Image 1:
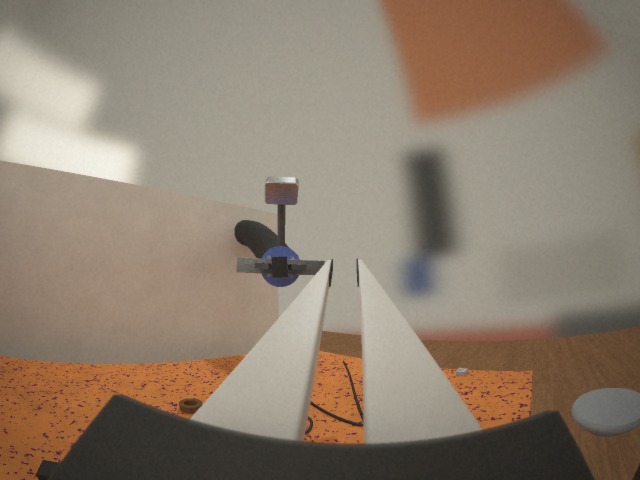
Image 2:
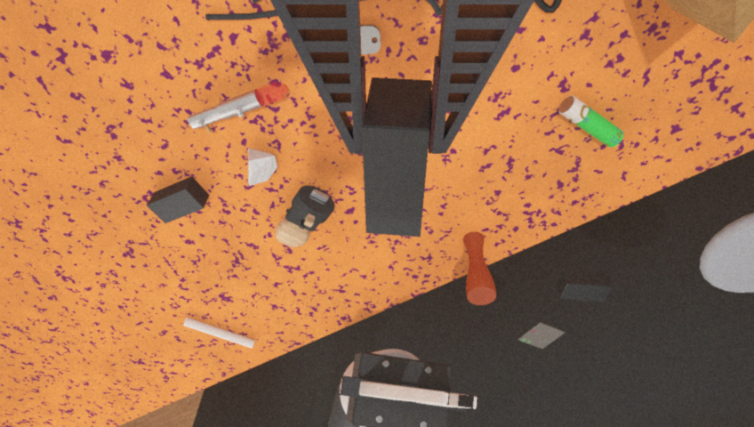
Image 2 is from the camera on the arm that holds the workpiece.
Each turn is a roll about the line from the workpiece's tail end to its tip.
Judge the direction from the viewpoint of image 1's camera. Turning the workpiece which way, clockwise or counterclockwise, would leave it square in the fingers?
clockwise
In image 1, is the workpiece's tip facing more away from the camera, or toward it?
toward
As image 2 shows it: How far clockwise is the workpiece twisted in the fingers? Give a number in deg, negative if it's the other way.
+5
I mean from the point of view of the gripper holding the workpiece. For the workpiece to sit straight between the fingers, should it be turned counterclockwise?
yes
